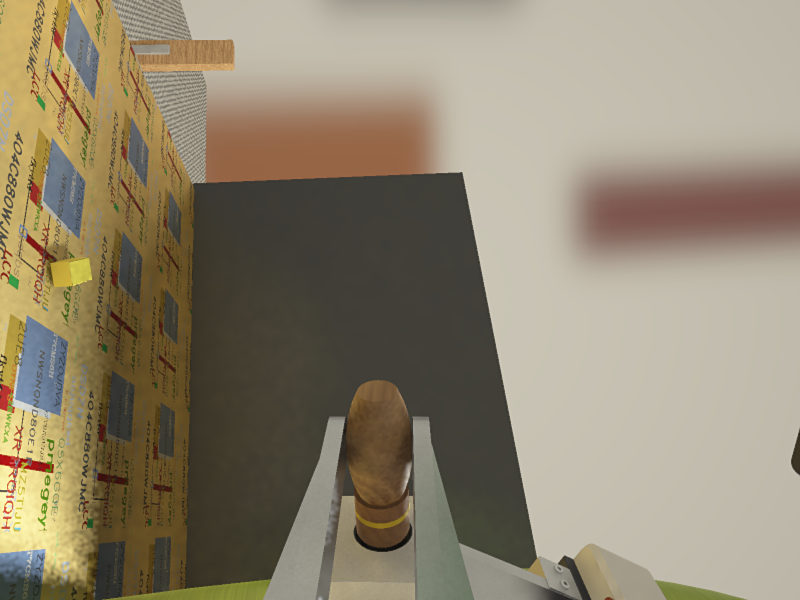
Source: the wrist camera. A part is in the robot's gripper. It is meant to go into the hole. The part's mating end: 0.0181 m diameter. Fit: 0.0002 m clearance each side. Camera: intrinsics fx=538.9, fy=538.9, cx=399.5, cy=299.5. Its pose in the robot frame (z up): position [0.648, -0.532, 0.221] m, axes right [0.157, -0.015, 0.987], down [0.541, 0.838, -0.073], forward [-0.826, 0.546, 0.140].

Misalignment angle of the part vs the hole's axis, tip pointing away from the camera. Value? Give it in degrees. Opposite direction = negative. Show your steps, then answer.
If it were straight, the part would be seen about 51° from end-on
It's seen about 45° from end-on
Its rear end leans 51 - 45 = 6° closer to the camera, so its tip points farther from the camera
Answer: 6
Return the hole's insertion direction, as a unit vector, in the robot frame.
[0.29, 0.96, -0.03]
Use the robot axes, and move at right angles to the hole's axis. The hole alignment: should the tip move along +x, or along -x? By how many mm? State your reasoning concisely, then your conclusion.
Move right ≈ 0.0 mm, along [0.12, 0.00, 0.99]
Move farther from the camera ≈ 0.2 mm, along [-0.95, 0.29, 0.12]
x: 0.0 × 0.12 + 0.2 × -0.95 = -0.2 mm
Answer: -x, 0.2 mm
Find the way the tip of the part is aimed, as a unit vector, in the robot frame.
[0.20, 0.98, 0.00]
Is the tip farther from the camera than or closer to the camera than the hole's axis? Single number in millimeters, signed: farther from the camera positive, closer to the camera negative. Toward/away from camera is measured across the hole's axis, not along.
-0.2
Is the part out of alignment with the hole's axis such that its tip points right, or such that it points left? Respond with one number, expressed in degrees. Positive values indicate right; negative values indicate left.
1
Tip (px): [383, 527]
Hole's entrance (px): [383, 530]
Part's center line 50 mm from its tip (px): [377, 401]
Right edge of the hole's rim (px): [410, 529]
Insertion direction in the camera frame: [0.00, 0.96, 0.28]
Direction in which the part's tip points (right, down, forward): [0.02, 0.93, 0.37]
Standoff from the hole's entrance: 1.4 mm
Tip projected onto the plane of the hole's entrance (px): [383, 530]
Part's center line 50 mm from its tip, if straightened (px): [381, 393]
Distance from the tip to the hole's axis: 0.2 mm
